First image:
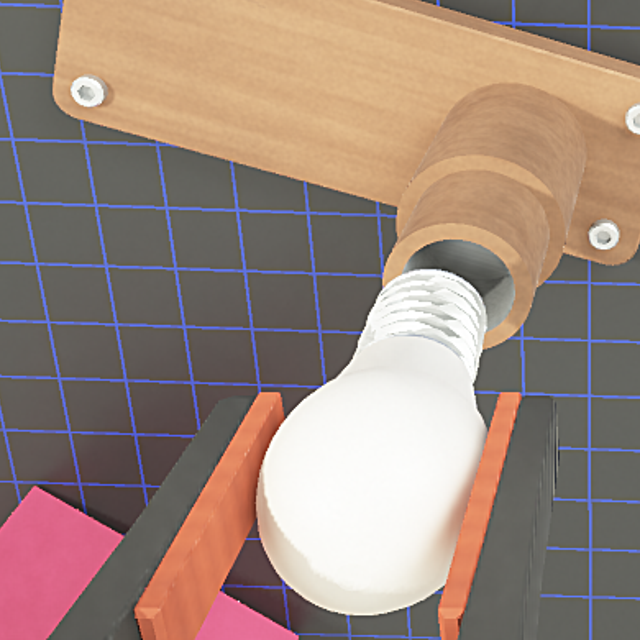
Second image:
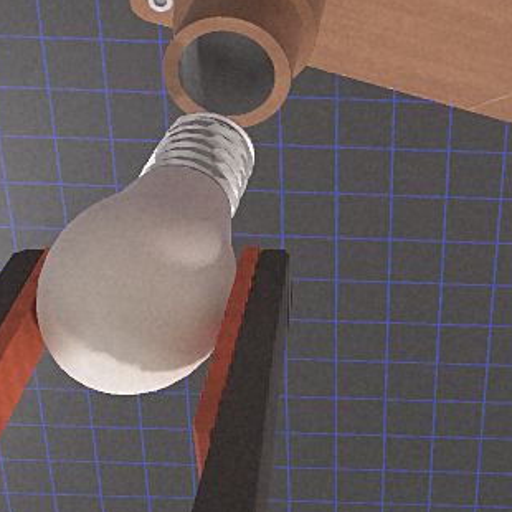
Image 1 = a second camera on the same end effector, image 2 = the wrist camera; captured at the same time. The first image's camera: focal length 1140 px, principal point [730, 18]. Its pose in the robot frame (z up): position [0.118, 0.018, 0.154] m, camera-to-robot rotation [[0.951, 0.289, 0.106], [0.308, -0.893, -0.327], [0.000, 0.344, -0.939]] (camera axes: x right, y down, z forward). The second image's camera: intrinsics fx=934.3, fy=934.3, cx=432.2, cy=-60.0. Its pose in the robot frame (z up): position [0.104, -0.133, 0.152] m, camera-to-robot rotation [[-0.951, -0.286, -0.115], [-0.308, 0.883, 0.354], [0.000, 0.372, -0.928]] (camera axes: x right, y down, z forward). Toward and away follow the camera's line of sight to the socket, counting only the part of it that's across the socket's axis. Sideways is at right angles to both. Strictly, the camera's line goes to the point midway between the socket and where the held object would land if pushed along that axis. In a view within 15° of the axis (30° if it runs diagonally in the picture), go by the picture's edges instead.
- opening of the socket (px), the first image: [457, 289]
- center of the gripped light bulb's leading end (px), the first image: [431, 314]
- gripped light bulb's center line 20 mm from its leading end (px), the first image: [391, 447]
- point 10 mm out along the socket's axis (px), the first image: [436, 341]
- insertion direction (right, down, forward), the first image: [0.00, -0.34, 0.94]
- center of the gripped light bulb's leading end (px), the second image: [210, 149]
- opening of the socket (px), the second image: [226, 74]
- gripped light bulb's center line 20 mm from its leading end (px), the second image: [155, 257]
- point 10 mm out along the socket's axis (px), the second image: [210, 114]
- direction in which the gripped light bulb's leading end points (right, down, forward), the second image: [0.07, -0.37, 0.93]
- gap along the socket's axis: 11 mm
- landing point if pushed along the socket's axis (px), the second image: [228, 101]
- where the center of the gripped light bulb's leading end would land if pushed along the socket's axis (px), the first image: [455, 256]
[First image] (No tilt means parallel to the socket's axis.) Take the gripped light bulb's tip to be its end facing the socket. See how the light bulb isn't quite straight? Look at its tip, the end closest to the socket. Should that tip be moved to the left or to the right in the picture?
Right
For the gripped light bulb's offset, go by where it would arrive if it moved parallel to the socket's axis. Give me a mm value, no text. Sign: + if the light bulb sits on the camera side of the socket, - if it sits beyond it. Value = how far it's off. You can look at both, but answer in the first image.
4
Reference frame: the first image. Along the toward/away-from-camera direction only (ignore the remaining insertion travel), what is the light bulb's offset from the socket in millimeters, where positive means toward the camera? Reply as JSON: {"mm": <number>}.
{"mm": 4}
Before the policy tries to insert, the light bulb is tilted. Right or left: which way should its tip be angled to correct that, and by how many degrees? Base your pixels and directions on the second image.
Left, 4 degrees
